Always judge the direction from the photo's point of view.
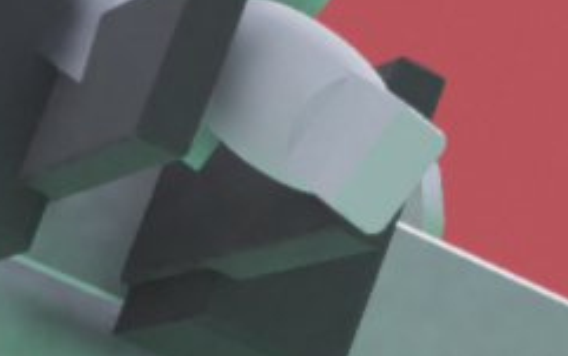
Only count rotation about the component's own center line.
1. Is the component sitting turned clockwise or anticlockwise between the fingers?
Clockwise

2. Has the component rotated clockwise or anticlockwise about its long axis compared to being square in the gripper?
Clockwise
